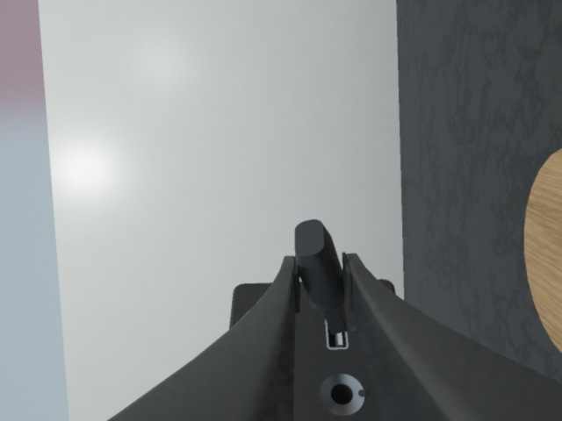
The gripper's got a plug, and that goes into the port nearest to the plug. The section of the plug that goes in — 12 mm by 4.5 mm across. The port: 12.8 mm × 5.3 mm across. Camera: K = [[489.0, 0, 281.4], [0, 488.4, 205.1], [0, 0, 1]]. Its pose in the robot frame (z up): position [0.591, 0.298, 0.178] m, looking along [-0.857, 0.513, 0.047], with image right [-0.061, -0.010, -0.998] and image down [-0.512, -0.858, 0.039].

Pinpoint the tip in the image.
(337, 315)

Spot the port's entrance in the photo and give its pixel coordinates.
(336, 329)

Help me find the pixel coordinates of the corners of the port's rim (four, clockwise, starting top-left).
(326, 312), (343, 312), (346, 347), (328, 348)

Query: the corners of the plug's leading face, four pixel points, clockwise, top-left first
(328, 300), (344, 297), (347, 332), (331, 335)

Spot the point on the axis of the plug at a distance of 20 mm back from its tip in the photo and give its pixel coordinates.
(320, 268)

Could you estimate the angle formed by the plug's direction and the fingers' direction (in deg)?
61

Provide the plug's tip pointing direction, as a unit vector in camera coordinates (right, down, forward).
[0.29, 0.74, 0.60]

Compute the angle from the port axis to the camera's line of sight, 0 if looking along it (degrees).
35

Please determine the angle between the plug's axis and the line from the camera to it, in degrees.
39

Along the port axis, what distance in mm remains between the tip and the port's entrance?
13.5 mm

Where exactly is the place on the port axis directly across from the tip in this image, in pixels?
(336, 301)

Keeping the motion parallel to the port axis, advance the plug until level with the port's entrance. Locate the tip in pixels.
(337, 343)

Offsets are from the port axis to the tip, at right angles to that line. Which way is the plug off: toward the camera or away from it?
Toward the camera, 4.9 mm.

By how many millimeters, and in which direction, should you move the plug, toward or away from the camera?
4.9 mm away from the camera

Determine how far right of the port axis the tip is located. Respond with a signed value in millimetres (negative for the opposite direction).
0.4

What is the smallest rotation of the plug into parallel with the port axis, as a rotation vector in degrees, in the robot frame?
[-4, 13, -1]

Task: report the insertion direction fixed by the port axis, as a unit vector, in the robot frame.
[-0.95, -0.32, 0.00]

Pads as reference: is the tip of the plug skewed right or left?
right

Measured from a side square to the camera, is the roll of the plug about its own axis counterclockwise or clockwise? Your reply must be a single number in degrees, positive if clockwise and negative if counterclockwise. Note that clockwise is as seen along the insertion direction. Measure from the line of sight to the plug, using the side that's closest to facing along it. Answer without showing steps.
12

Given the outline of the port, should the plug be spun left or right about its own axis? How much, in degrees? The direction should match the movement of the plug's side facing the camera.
0°

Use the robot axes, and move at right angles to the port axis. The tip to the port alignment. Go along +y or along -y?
+y
